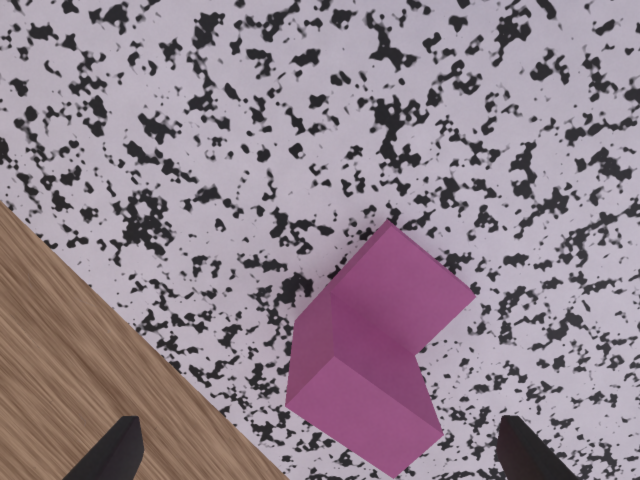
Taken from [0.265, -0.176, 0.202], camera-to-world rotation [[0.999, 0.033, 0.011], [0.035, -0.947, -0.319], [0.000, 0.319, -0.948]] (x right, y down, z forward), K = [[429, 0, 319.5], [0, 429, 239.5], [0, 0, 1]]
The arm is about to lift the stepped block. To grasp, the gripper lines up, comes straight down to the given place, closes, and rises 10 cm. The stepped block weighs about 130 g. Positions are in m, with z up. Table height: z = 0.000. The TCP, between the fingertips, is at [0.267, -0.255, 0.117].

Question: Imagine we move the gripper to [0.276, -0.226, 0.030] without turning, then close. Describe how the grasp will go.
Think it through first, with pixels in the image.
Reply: Open fingertips: [238, 222] and [448, 222]
Their height above the table: 0.030 m
Way in: clear.
Between the pads: nothing. They close 0.034 m to the side of it.
Answer: The fingers miss it, and close on air.
